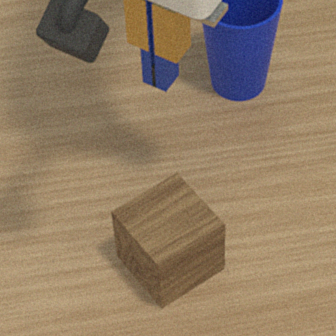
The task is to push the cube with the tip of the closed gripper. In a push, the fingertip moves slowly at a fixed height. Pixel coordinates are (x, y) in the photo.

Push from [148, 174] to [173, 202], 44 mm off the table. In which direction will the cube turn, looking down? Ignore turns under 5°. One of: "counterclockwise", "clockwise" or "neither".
clockwise
